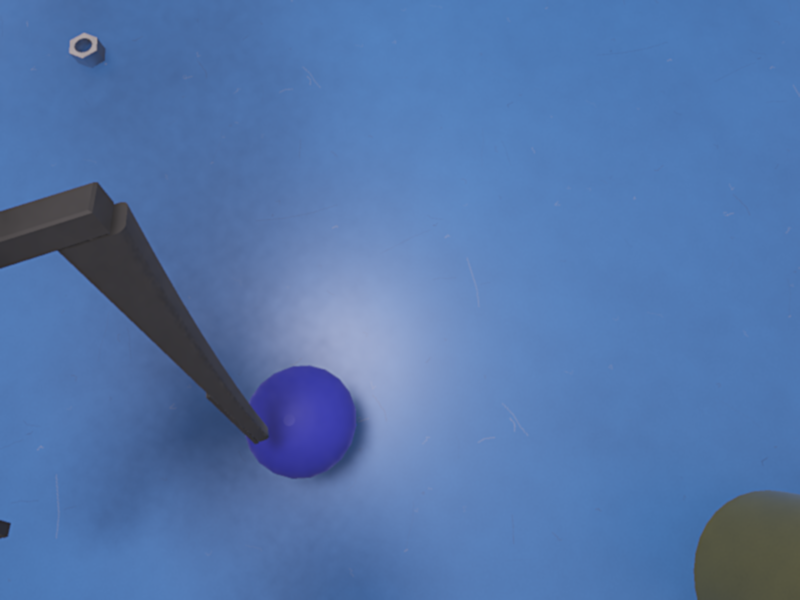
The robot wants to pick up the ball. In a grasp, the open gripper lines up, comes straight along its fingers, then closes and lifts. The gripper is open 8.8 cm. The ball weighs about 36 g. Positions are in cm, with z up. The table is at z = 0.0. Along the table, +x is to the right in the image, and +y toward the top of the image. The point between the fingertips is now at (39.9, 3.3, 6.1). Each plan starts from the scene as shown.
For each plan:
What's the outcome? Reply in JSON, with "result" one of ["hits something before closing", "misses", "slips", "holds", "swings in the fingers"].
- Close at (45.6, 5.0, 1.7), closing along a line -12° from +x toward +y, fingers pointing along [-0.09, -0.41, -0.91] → {"result": "holds"}
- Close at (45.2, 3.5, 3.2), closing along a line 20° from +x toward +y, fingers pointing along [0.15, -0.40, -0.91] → {"result": "slips"}
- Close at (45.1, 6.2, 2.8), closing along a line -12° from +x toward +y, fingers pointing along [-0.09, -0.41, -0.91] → {"result": "holds"}
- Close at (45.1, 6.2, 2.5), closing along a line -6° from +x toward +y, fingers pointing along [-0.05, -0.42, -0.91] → {"result": "holds"}
